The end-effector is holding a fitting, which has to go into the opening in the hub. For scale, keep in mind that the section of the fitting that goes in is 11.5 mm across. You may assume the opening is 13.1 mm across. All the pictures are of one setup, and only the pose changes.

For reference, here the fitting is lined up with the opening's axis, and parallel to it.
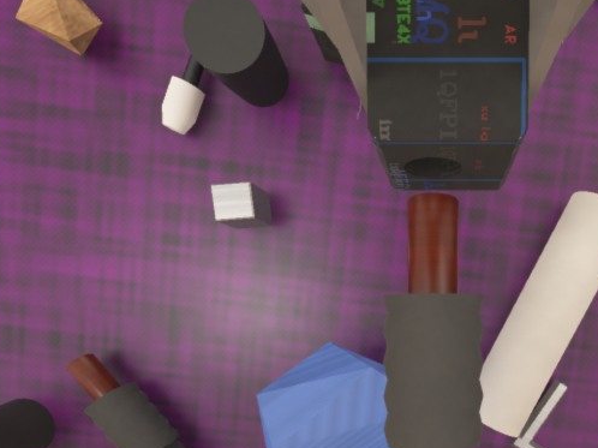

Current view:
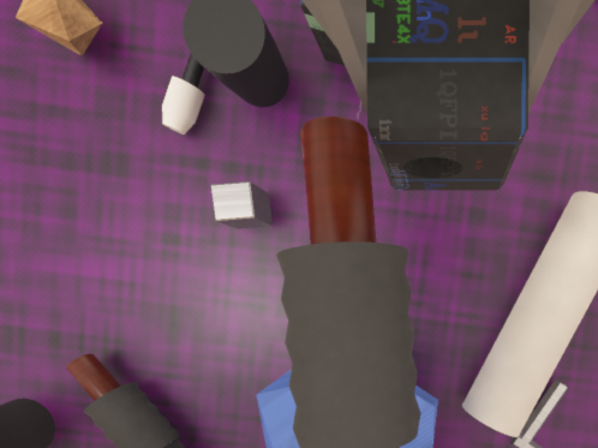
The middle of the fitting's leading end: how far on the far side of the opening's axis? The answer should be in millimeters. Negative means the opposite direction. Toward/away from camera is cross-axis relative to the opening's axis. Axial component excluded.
-17.6
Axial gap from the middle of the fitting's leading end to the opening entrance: 0.5 mm

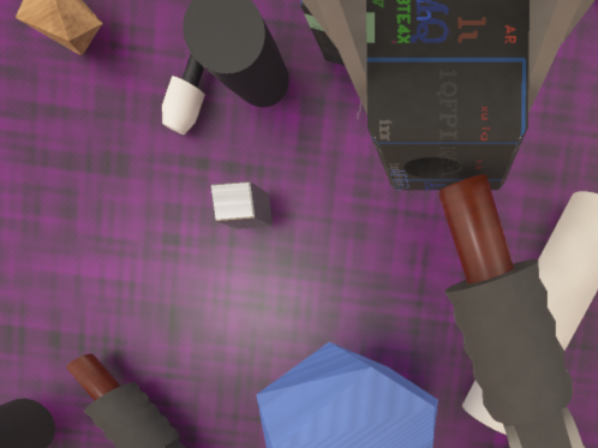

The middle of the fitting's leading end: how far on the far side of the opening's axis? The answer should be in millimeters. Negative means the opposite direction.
0.0
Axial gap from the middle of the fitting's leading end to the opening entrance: 3.3 mm

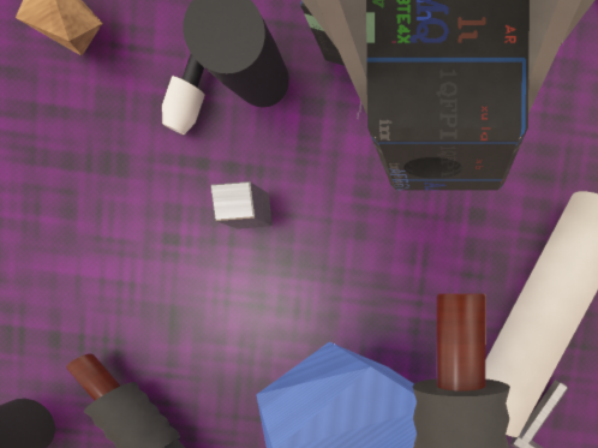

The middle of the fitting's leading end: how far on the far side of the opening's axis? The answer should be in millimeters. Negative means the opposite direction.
1.7
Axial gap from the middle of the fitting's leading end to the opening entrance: 27.7 mm

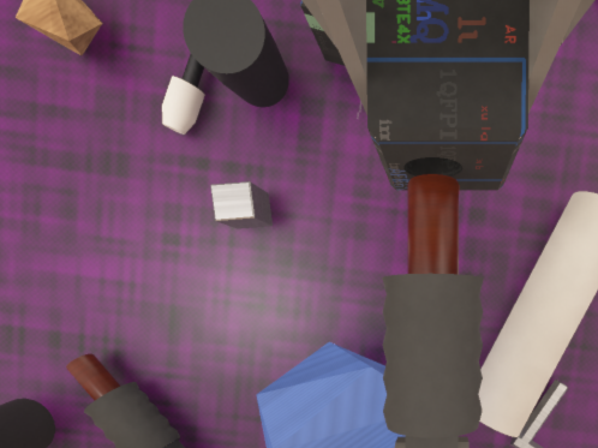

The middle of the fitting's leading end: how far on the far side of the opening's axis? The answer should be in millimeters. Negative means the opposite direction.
0.5
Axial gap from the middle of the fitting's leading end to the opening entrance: 2.9 mm

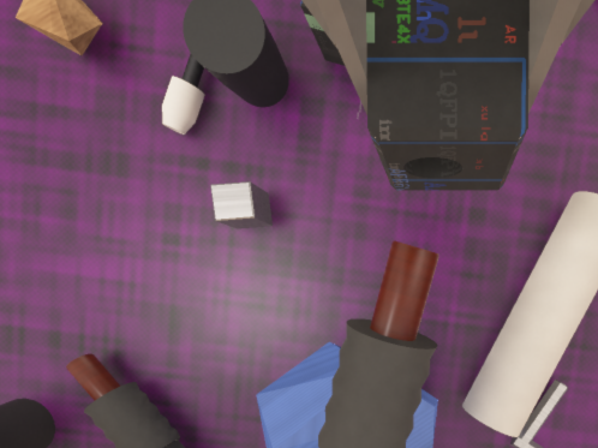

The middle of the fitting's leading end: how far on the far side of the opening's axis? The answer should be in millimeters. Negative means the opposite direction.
4.9
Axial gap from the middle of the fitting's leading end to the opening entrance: 16.5 mm

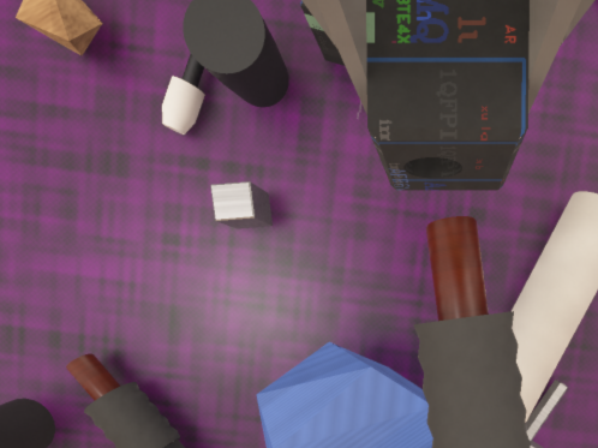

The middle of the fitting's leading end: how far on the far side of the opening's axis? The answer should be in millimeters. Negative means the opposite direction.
0.0
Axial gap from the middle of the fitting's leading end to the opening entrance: 12.0 mm
